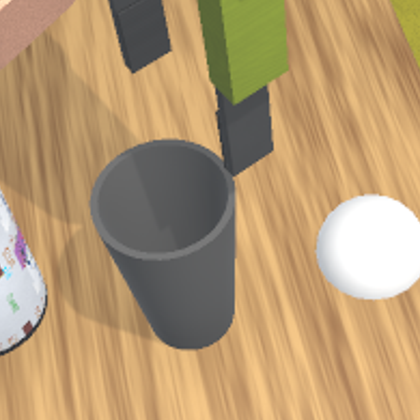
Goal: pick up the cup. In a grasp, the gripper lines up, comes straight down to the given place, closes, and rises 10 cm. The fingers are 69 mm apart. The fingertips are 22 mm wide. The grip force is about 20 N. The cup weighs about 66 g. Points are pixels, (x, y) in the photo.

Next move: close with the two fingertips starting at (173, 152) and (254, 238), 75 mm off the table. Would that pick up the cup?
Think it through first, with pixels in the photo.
Way in: a finger hits the cup at (232, 210).
Answer: No.
